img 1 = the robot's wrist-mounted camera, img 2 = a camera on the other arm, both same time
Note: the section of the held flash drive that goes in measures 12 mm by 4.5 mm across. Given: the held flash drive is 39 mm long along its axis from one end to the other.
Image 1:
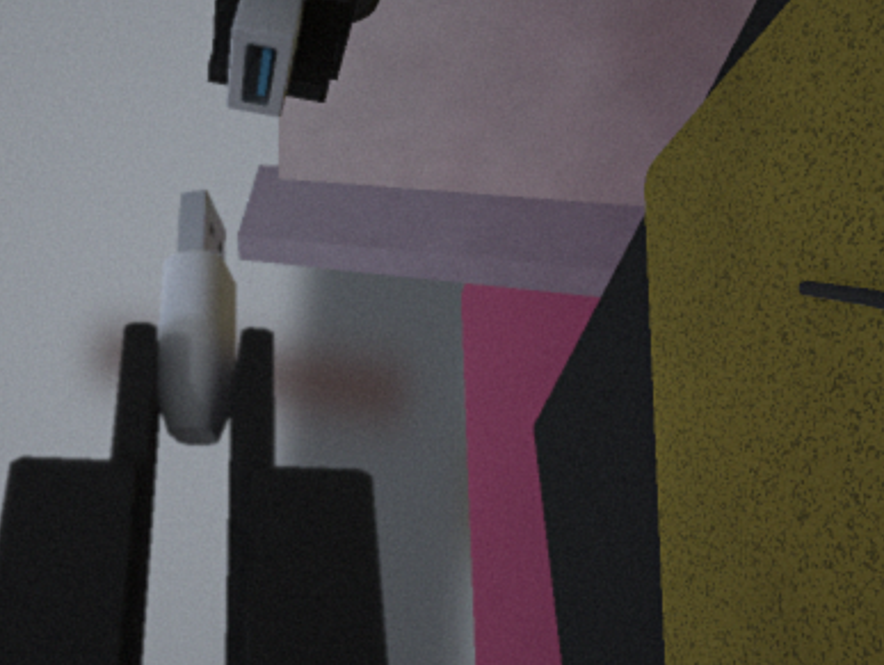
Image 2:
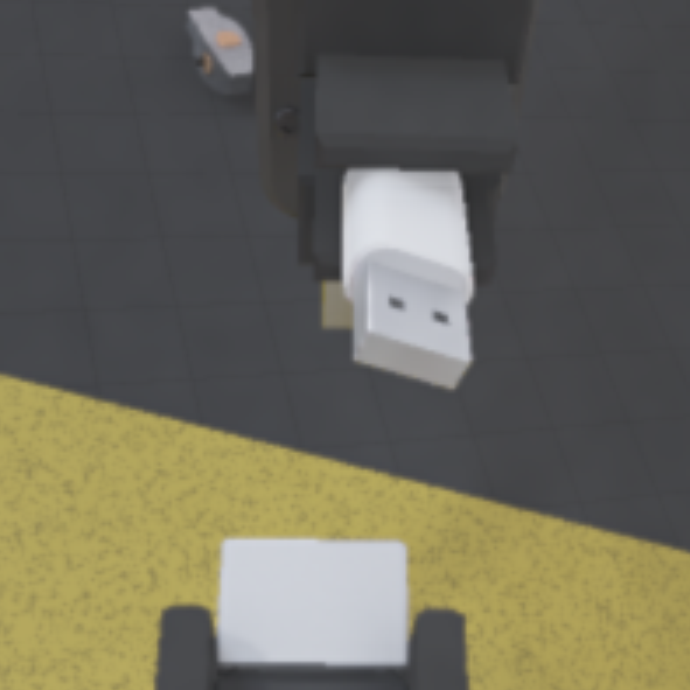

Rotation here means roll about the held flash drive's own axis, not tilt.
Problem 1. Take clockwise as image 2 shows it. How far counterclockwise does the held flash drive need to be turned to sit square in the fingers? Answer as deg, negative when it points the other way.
18
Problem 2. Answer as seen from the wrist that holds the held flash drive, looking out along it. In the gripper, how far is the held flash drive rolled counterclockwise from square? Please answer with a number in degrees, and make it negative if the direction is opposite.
18
